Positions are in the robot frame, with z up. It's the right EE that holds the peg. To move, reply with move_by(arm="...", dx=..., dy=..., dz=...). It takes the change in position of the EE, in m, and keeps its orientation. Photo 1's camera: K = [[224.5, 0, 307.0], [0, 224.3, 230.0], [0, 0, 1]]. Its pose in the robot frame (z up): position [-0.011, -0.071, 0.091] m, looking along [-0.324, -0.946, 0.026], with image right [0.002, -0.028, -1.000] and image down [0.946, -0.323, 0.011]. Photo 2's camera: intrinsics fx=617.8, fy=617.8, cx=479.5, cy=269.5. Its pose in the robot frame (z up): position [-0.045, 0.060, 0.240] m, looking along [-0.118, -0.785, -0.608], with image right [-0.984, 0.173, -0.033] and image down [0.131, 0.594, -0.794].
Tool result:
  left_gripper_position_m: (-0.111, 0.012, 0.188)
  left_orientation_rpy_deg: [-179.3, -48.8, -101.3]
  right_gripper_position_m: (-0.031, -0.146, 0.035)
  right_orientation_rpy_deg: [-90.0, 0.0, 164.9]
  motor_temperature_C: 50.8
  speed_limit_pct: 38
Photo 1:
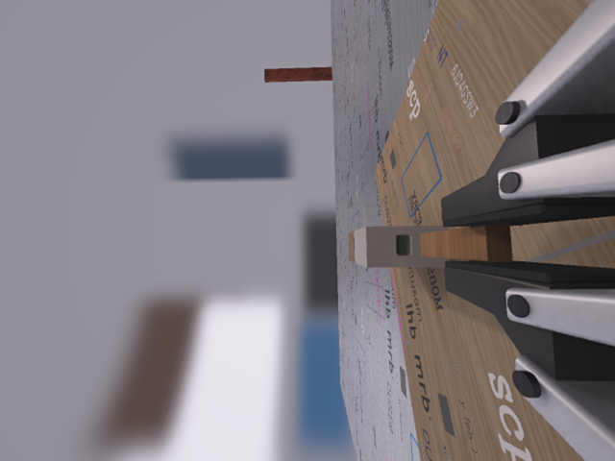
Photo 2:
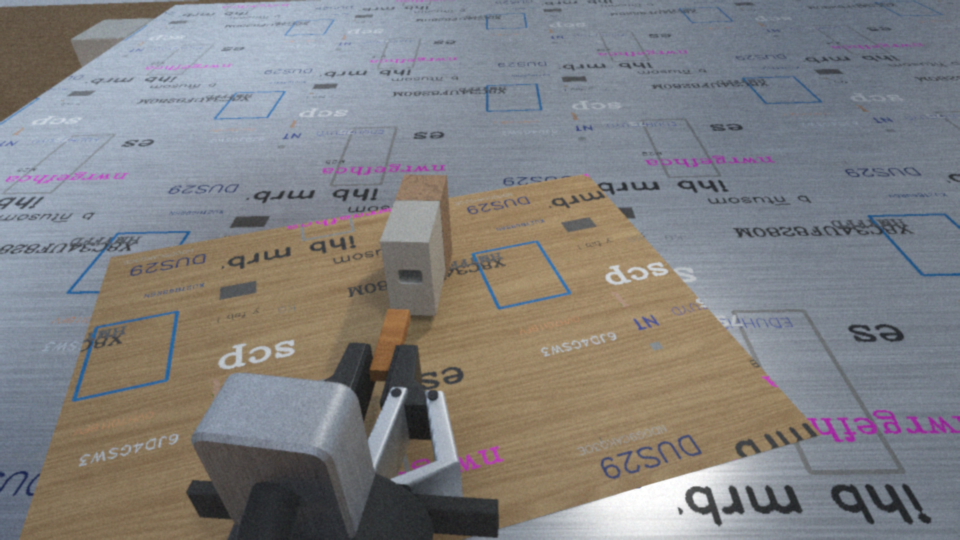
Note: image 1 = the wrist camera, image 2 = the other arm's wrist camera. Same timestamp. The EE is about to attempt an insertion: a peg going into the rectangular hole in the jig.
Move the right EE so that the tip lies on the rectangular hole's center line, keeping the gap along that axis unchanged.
move_by(arm="right", dx=0.000, dy=0.000, dz=-0.001)
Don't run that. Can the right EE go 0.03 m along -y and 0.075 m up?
move_by(arm="right", dx=0.000, dy=-0.030, dz=0.075)
